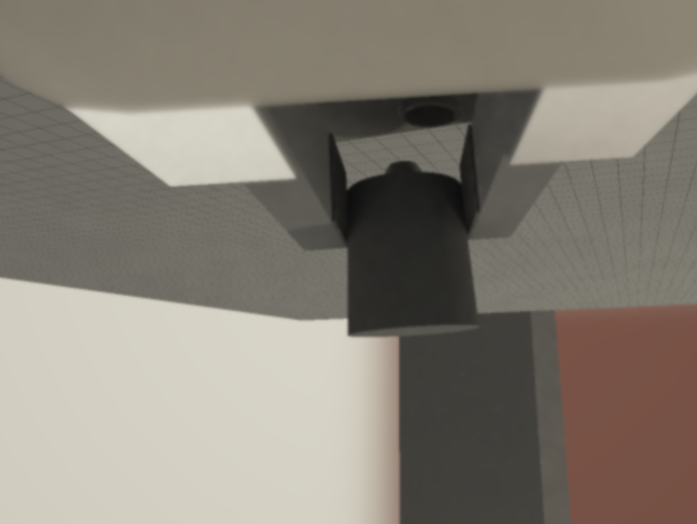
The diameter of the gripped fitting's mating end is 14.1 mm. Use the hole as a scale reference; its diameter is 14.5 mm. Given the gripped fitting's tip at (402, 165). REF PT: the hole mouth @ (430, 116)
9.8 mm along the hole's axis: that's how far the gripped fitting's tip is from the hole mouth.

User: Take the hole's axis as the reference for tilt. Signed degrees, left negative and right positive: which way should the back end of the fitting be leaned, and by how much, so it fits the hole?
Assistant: -3°
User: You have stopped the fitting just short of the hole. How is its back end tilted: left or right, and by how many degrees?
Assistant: Right, 3°
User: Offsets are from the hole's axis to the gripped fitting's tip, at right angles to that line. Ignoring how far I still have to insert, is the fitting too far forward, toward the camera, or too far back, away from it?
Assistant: It's too far back.
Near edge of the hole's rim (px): (430, 105)
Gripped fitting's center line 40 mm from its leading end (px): (411, 300)
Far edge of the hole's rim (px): (429, 126)
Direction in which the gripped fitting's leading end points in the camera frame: [-0.07, -0.96, 0.28]
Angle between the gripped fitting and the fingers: 90°
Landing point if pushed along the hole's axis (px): (402, 134)
